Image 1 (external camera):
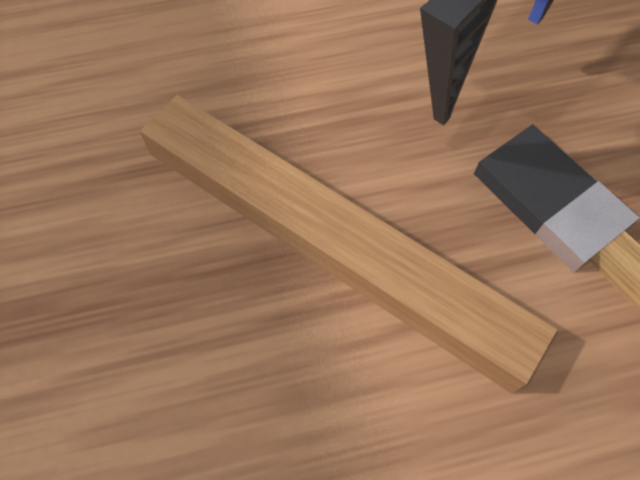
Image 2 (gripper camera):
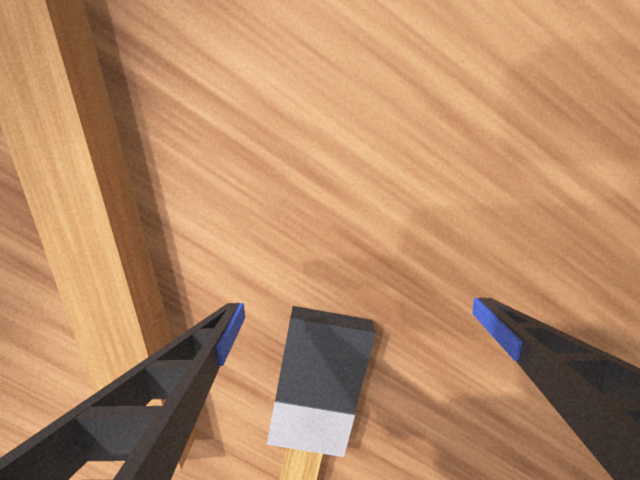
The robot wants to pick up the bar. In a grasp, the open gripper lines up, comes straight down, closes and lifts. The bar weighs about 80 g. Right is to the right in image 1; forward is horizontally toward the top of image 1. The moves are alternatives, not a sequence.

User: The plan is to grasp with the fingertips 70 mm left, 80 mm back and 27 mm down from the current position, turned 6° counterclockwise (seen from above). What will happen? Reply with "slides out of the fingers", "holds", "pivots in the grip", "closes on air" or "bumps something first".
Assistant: holds

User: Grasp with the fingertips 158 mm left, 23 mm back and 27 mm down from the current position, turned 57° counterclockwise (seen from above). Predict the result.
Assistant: It slips out as the fingers close.

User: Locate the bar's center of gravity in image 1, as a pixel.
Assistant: (331, 232)

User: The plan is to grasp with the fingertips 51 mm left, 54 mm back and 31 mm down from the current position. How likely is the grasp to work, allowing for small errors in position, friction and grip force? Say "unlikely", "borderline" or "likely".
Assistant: unlikely

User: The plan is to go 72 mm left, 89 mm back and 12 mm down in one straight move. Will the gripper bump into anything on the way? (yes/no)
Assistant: no

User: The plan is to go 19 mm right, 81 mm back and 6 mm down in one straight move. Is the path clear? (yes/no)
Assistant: yes
